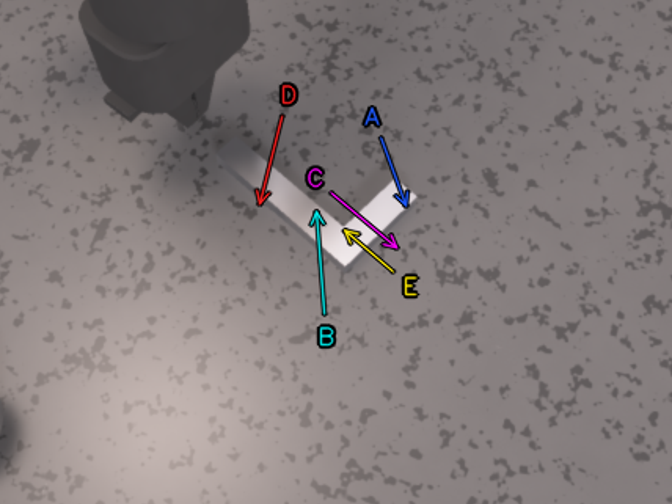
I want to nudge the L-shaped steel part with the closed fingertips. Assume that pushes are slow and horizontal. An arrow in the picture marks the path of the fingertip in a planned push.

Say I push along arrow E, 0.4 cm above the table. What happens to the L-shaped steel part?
It slides along with almost no turn.
